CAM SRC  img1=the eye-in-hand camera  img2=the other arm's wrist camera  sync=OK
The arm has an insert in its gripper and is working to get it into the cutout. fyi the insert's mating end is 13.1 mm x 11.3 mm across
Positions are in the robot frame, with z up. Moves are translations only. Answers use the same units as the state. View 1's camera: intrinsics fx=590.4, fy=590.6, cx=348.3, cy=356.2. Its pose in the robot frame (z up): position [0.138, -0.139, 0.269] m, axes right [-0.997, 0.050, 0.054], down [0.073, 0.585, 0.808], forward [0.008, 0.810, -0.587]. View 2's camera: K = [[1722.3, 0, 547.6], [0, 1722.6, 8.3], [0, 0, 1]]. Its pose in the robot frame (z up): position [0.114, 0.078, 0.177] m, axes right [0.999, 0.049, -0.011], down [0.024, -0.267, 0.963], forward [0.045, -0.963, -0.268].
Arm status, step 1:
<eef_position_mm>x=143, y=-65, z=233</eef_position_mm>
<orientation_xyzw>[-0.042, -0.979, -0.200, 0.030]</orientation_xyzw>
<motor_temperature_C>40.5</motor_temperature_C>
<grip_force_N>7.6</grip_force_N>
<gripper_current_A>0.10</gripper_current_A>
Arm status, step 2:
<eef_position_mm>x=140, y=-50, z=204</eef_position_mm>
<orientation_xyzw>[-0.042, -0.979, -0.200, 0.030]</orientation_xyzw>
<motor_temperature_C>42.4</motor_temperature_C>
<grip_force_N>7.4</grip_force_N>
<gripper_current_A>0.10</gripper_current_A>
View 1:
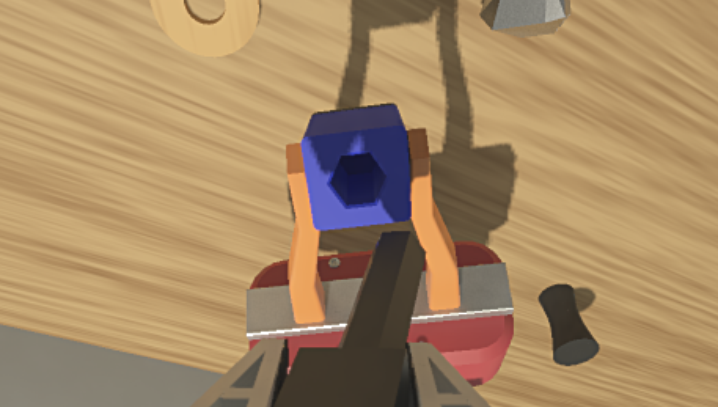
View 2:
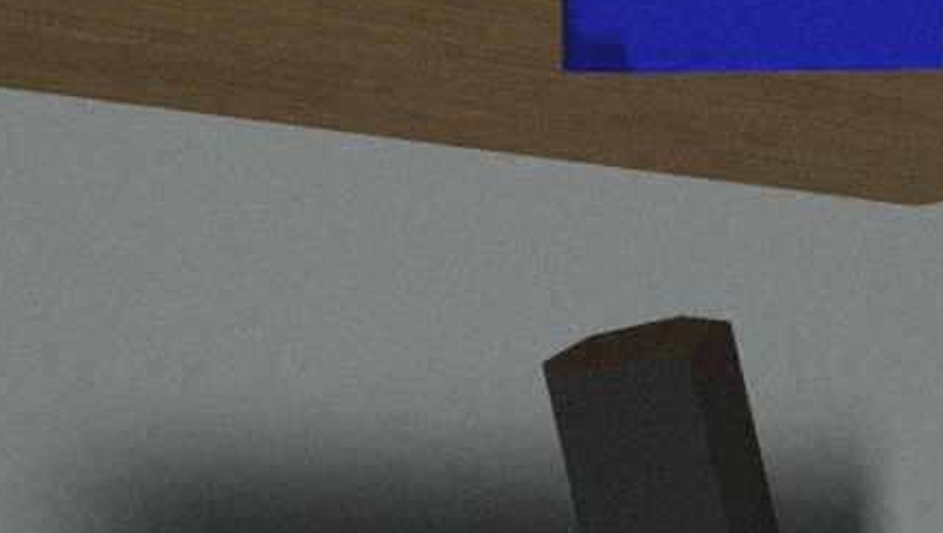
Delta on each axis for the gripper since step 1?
x=-3, y=15, z=-29
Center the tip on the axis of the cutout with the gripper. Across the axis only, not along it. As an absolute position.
x=149, y=-62, z=199
